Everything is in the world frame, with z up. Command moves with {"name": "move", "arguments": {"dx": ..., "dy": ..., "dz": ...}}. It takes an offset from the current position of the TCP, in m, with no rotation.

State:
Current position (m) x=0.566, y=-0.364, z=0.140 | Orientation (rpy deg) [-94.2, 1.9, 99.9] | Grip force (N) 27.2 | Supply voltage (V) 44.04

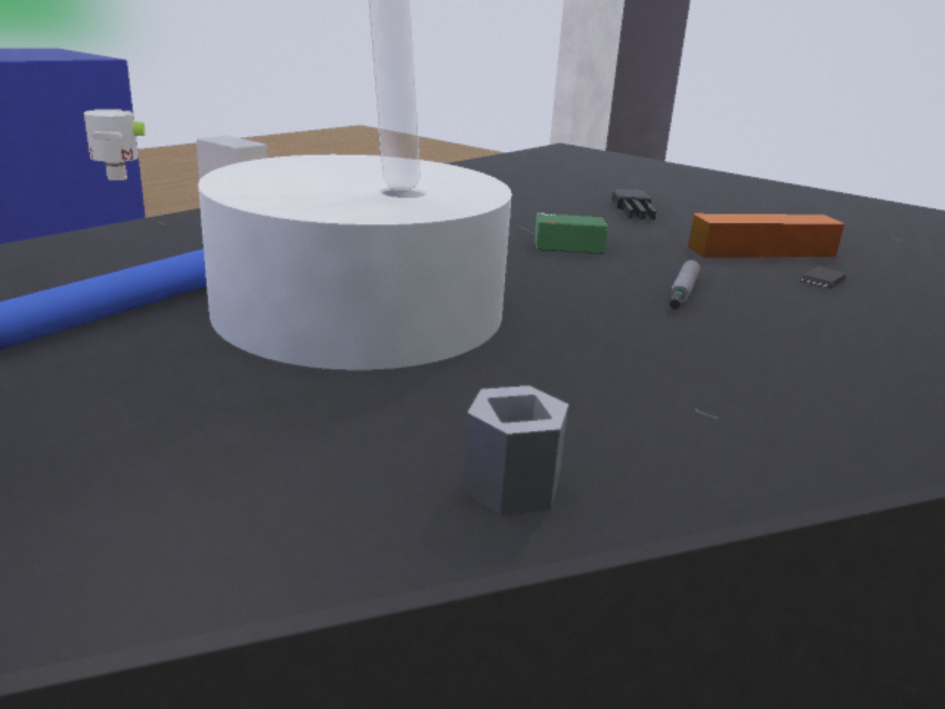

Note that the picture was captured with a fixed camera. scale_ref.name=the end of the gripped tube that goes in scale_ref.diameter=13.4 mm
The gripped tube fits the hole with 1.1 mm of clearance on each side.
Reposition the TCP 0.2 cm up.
{"name": "move", "arguments": {"dx": 0.000, "dy": 0.000, "dz": 0.002}}
